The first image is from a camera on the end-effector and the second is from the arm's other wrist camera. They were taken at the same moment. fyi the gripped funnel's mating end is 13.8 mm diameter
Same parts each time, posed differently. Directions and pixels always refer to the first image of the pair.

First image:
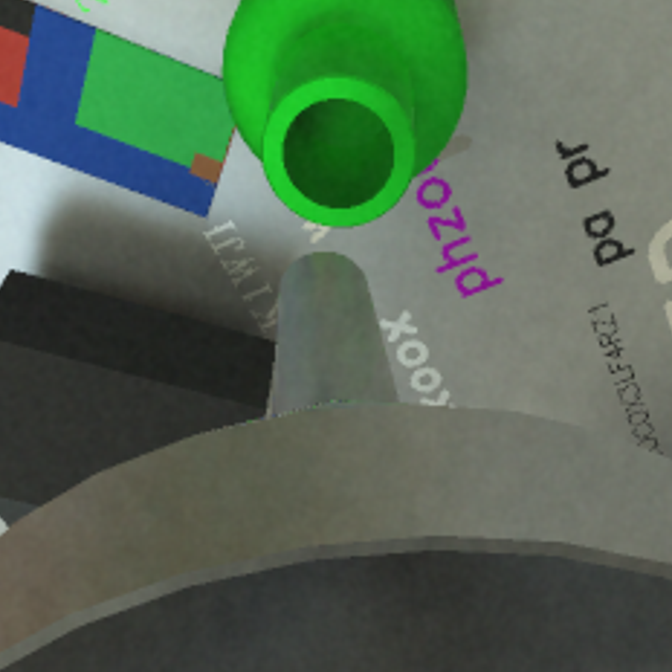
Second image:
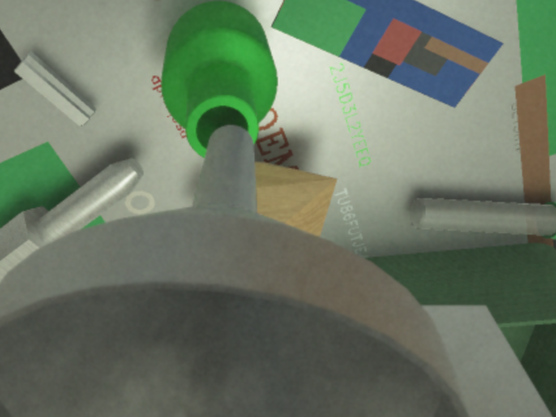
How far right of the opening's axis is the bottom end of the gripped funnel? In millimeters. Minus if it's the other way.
-0.3
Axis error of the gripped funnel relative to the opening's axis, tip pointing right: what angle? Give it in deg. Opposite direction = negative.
-5
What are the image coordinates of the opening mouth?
[338, 155]
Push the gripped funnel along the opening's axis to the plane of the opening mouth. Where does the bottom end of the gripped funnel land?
[331, 211]

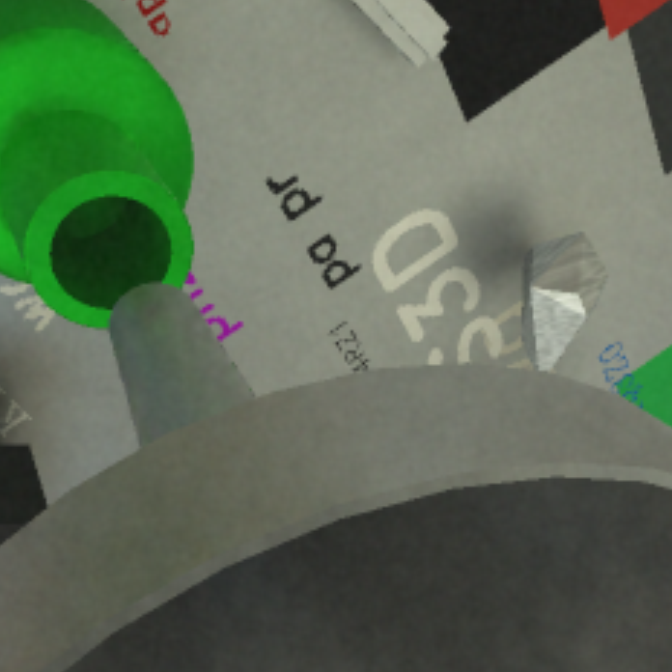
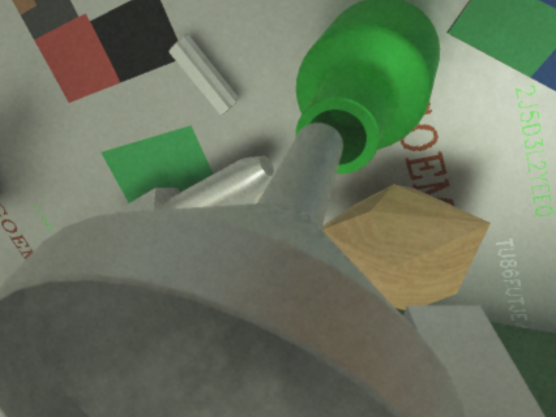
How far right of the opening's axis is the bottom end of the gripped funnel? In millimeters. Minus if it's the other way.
+0.4
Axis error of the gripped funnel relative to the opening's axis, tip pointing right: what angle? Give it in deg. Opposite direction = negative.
+2
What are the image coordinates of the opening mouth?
[112, 254]
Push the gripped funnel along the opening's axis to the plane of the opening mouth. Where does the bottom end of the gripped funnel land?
[130, 280]

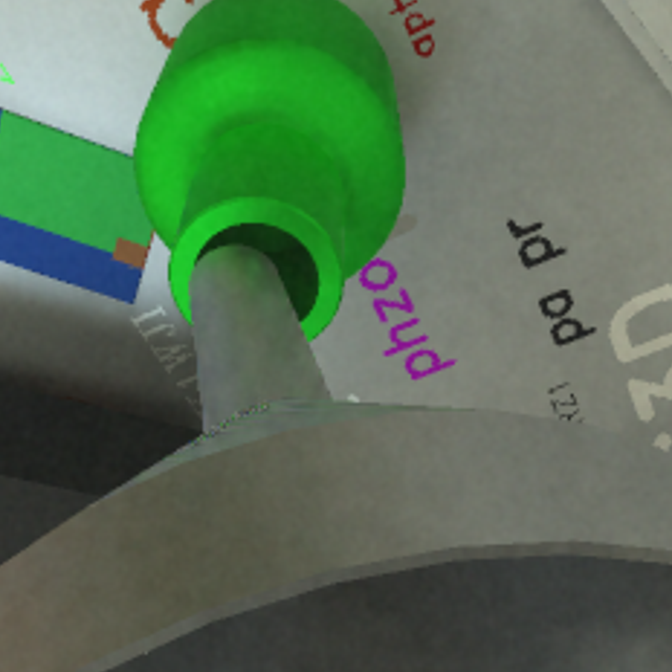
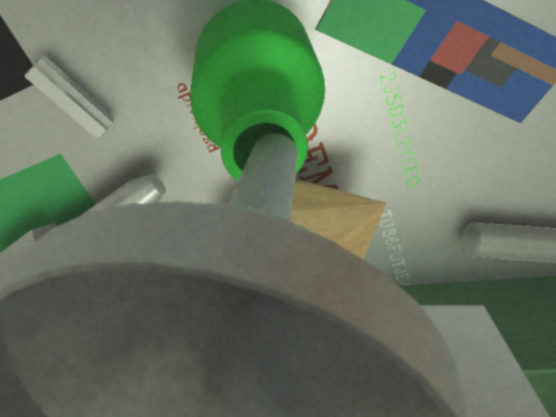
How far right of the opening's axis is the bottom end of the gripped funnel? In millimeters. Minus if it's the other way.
-2.5
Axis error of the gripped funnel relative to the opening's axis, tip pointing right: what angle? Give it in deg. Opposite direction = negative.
-12
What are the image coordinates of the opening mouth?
[256, 281]
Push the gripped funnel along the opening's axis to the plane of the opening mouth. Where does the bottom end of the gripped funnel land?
[235, 282]
